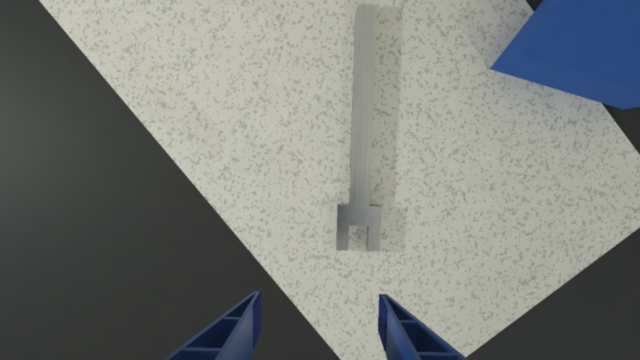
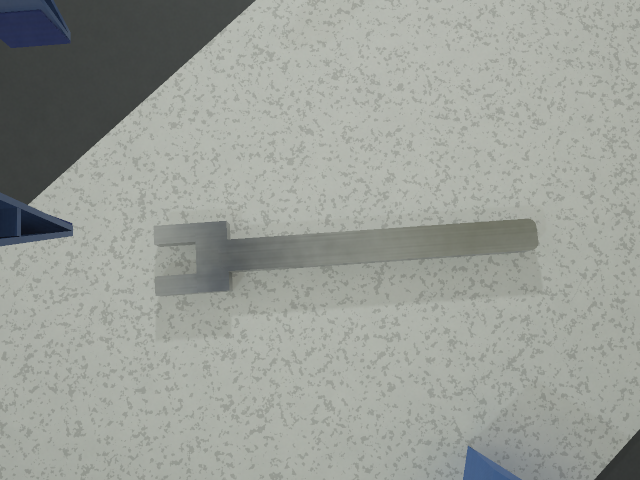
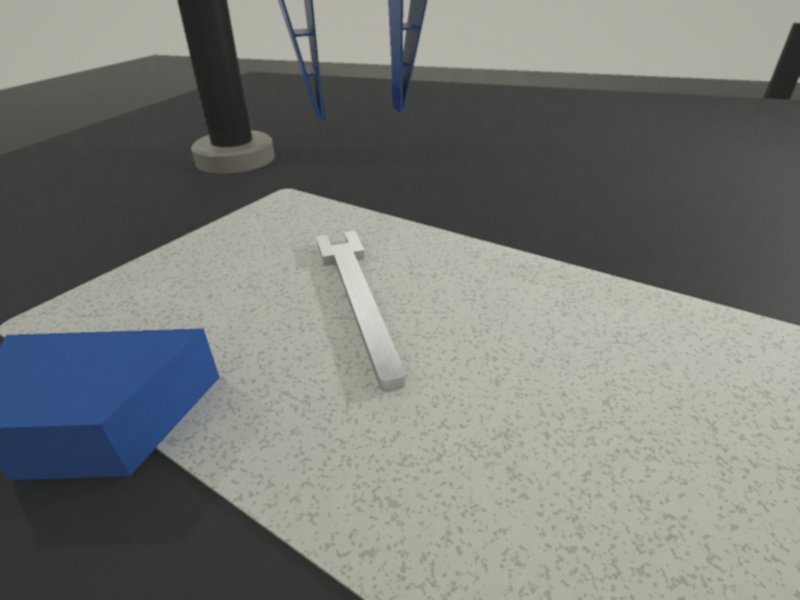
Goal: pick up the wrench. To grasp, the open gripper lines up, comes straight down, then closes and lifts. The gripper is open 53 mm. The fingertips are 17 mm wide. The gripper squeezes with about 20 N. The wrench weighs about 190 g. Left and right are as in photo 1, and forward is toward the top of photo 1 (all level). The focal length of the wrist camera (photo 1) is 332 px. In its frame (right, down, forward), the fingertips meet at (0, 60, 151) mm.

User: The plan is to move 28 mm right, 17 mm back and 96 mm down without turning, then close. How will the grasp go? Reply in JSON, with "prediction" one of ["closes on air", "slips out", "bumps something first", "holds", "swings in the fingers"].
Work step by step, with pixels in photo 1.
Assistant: Open fingertips: (323, 271) and (394, 273)
Their height above the table: 3 mm
Way in: clear.
Between the pads: nothing. They close 9 mm to the side of it.
Answer: {"prediction": "closes on air"}

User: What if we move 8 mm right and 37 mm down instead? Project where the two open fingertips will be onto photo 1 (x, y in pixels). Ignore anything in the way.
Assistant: (288, 279) and (382, 280)

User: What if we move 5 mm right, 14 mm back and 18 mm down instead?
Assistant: (277, 319) and (381, 321)

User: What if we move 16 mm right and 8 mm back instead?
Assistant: (297, 327) and (413, 329)
